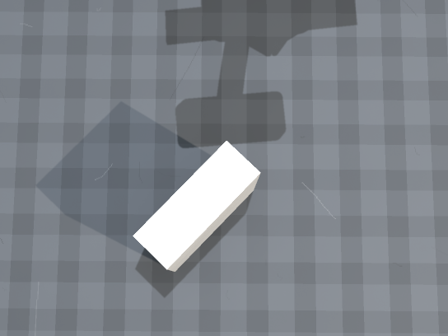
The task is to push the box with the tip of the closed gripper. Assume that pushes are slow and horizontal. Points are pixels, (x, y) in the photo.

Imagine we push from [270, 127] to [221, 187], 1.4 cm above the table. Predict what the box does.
It slides along with almost no turn.
